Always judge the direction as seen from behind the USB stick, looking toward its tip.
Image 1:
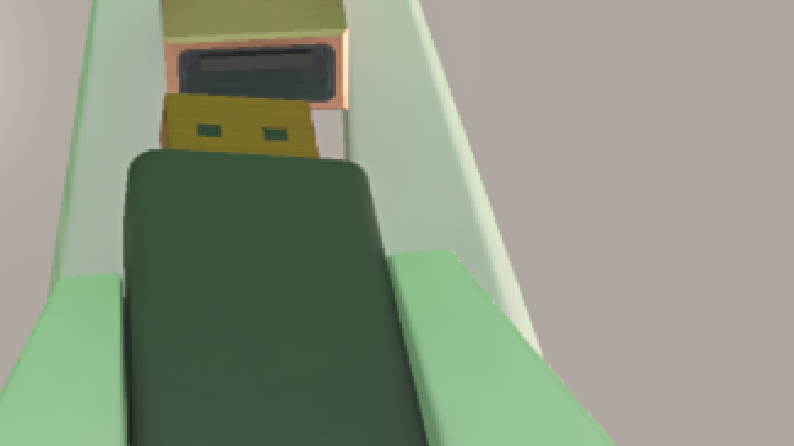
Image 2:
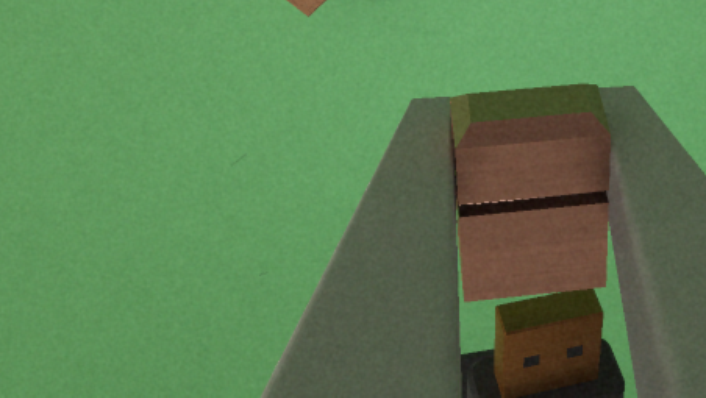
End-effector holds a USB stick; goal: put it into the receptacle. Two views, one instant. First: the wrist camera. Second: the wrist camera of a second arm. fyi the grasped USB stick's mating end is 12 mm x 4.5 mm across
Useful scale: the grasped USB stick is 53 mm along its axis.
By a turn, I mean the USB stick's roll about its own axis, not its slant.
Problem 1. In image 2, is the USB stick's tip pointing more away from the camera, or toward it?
toward

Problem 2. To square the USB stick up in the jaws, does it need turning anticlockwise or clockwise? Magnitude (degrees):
9° anticlockwise
